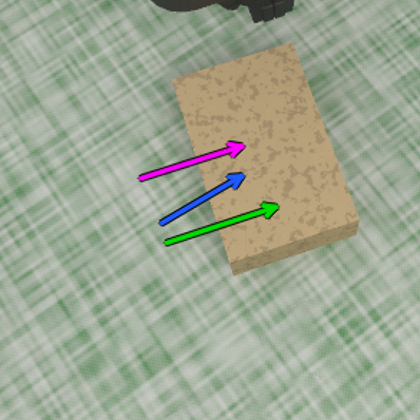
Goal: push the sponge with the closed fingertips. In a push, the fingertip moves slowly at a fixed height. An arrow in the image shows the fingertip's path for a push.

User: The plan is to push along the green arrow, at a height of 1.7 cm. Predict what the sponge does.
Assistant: It slides, and turns counterclockwise by about 30° (seen from above).
